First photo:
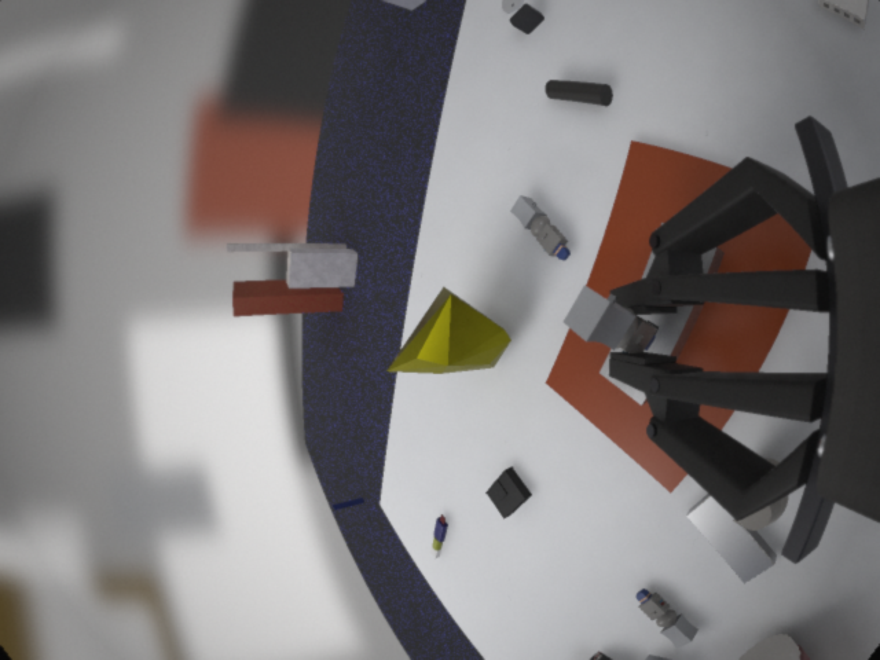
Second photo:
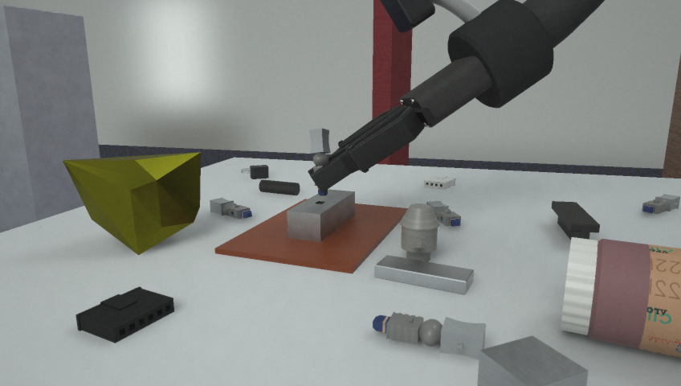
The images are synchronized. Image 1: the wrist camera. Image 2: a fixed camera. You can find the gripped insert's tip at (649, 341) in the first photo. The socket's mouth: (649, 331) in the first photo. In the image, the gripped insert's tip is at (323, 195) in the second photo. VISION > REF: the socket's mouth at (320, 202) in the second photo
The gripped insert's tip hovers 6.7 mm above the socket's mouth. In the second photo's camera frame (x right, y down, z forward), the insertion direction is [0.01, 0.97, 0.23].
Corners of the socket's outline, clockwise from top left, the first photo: (647, 320), (658, 327), (651, 343), (640, 336)
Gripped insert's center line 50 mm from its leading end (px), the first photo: (593, 315)
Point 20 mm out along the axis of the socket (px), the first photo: (632, 335)
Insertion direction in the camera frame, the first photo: [0.84, -0.06, 0.55]
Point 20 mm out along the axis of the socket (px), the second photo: (319, 179)
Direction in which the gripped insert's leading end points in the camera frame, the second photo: [0.06, 1.00, -0.03]
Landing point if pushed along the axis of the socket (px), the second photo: (323, 203)
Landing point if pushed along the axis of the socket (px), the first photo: (654, 339)
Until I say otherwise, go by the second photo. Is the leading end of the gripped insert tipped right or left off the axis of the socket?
Right
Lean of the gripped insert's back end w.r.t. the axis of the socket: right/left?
Left
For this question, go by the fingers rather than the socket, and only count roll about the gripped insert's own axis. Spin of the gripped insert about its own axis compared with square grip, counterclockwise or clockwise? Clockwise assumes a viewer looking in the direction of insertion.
Clockwise
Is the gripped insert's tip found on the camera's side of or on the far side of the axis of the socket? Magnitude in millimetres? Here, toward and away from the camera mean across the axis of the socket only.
Camera's side, 3.5 mm
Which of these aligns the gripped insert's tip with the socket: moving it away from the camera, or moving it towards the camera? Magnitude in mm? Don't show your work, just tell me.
Away, 3.5 mm
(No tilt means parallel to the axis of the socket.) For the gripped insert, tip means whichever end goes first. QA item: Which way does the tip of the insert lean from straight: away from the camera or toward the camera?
The tip leans 15.2° toward the camera.
